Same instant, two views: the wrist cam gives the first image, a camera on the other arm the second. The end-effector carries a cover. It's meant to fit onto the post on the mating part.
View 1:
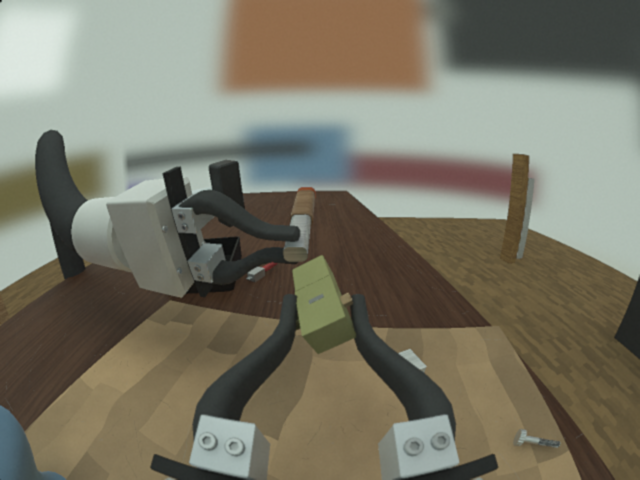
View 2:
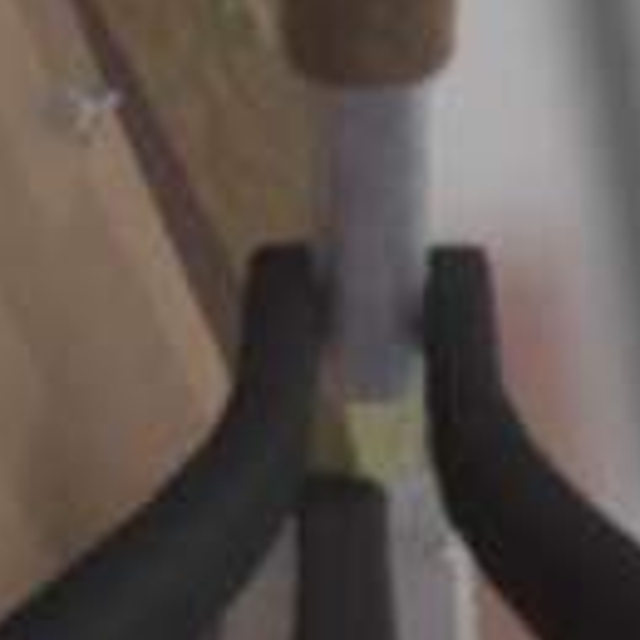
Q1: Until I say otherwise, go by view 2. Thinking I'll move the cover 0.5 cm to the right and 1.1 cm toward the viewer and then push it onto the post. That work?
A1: Not yet. Swing the cover's back end 5.0° to the left and 10.4° toward the viewer, pivoting on its leading end. Roll it 24.0° clockwise, as seen from its back end. Then make that move, and guide it straight on.
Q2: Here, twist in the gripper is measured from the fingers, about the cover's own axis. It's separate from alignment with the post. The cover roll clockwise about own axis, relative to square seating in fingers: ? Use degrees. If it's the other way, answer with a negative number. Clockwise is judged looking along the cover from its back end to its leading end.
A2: -25.1
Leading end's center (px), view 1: (312, 272)
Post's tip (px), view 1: (295, 254)
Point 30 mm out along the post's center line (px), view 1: (289, 288)
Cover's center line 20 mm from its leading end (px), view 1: (318, 293)
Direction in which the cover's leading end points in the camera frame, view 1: [-0.19, -0.43, 0.88]
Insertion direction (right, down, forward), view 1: [0.00, -0.51, 0.86]
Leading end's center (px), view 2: (319, 319)
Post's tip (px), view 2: (368, 347)
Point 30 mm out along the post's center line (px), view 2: (368, 483)
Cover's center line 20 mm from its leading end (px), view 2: (337, 384)
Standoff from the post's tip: 1.0 cm
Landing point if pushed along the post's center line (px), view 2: (316, 267)
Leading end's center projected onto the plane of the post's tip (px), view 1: (313, 262)
